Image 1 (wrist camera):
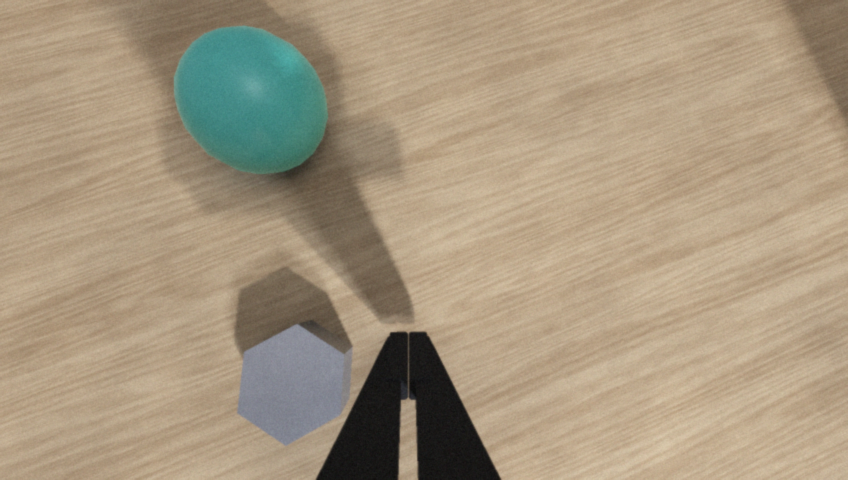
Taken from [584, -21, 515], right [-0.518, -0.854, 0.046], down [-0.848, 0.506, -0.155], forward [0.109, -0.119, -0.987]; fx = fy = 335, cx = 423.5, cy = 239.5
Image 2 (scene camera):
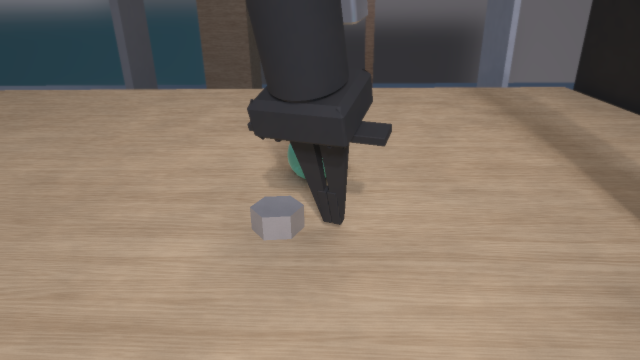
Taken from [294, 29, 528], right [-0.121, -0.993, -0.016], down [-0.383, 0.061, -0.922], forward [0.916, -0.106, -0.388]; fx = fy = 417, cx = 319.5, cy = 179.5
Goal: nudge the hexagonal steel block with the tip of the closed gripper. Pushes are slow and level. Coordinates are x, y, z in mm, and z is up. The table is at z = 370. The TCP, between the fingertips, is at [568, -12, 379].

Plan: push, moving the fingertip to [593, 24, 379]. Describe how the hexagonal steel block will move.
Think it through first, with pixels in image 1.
The push goes from [408, 340] to [294, 332].
In image 1, it goes mostly left.
The center of mass is at [300, 376].
The push's line passes above the center of mass.
Pushing left, above the center of mass, turns it counterclockwise.
Answer: It slides, and turns counterclockwise by about 50° (seen from above).
